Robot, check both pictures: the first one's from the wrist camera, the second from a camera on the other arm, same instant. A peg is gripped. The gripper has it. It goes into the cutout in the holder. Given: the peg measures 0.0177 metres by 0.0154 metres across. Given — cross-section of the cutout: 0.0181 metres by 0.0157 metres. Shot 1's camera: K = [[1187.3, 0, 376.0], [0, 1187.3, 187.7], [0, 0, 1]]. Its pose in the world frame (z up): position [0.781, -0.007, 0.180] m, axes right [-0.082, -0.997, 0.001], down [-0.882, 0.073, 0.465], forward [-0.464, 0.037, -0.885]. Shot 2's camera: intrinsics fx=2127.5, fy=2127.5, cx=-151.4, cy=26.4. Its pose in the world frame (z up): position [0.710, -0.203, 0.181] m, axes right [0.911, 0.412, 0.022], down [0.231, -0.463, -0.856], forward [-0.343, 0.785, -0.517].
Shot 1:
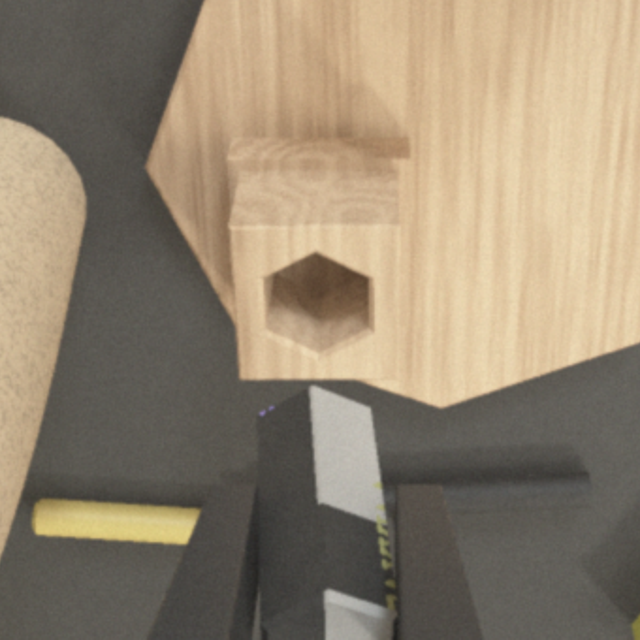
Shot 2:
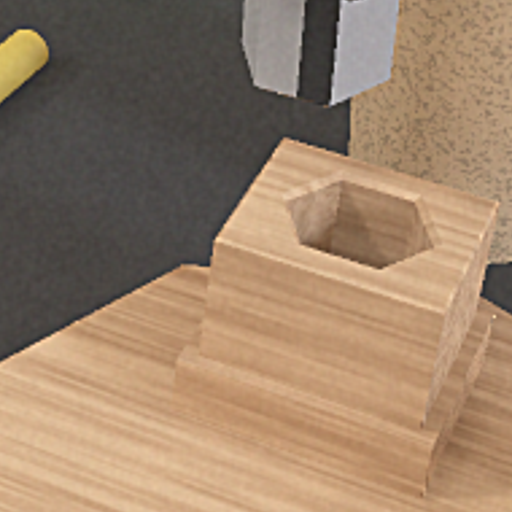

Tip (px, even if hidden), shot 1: (314, 432)
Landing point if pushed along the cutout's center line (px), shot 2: (292, 199)
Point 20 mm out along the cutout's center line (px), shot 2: (385, 77)

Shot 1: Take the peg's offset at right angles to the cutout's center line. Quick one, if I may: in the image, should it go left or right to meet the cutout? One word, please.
left

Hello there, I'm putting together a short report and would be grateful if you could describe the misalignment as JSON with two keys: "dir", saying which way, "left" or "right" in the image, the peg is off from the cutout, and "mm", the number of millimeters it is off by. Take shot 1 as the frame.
{"dir": "right", "mm": 1.0}
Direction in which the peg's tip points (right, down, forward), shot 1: [-0.10, -0.49, 0.87]
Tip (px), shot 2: (314, 65)

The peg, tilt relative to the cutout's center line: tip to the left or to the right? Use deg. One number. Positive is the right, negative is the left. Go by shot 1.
-5.5

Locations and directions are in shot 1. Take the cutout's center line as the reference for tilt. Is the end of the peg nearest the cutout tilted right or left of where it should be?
left
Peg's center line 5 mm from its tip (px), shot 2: (317, 30)
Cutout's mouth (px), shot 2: (359, 218)

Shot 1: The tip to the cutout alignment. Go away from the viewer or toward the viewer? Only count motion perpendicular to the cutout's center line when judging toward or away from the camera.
Toward

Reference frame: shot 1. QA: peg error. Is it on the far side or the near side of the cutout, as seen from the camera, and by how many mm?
Far side, 8.2 mm
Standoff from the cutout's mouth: 19.0 mm
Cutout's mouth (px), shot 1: (316, 306)
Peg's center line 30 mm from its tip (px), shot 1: (327, 604)

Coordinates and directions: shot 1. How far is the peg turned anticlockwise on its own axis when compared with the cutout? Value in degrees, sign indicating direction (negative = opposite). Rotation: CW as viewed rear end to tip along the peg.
-0.3
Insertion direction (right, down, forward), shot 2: [-0.02, 0.86, 0.52]
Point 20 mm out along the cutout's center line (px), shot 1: (310, 388)
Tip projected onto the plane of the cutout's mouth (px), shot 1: (320, 351)
